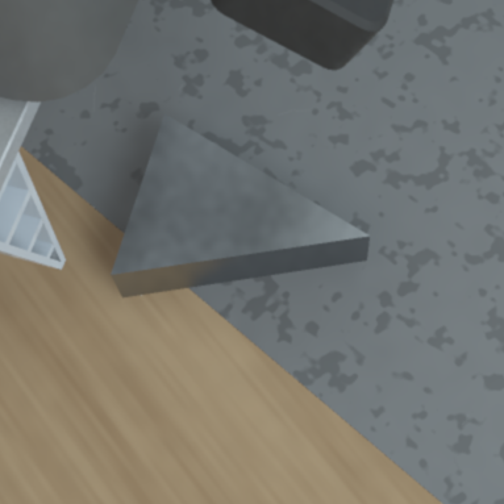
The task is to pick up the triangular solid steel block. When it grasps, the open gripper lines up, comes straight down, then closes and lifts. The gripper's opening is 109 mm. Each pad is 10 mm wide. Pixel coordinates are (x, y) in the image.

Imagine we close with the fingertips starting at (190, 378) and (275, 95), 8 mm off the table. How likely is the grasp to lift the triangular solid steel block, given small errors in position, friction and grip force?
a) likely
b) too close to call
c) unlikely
a
